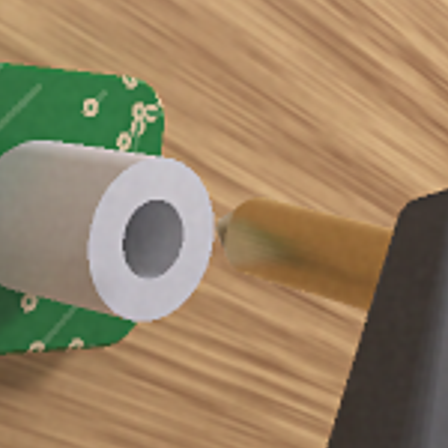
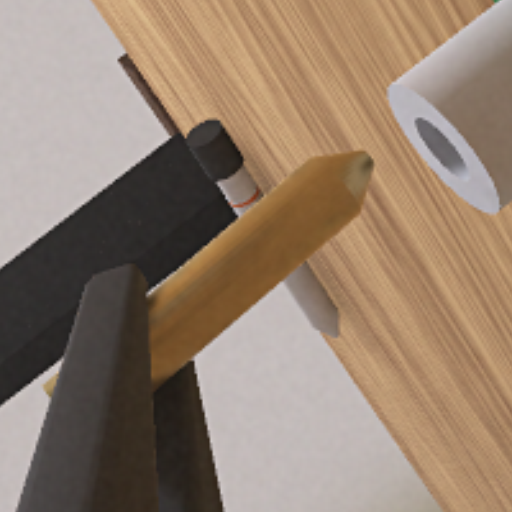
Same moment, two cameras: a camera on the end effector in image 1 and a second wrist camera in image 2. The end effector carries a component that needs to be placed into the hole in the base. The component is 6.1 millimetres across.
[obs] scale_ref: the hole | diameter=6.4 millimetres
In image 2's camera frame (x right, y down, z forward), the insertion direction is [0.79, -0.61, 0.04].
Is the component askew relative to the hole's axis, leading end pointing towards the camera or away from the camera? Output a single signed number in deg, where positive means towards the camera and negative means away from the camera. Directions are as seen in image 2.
-3

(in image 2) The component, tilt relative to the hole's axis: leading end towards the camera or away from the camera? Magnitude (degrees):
3° away

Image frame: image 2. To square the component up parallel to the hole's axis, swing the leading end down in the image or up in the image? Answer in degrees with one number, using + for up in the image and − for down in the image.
-3

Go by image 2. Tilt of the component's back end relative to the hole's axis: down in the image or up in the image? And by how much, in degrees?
3° down

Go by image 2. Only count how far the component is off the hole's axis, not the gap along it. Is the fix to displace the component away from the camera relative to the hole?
No
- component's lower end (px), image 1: (223, 226)
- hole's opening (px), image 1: (153, 239)
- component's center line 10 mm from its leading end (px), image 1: (311, 251)
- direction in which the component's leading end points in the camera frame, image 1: [-0.74, -0.11, 0.67]
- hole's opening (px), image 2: (441, 149)
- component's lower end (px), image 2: (367, 157)
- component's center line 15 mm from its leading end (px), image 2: (229, 275)
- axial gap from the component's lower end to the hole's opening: 4.9 mm
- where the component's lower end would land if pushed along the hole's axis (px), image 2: (414, 121)
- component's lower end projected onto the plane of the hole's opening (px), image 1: (181, 219)
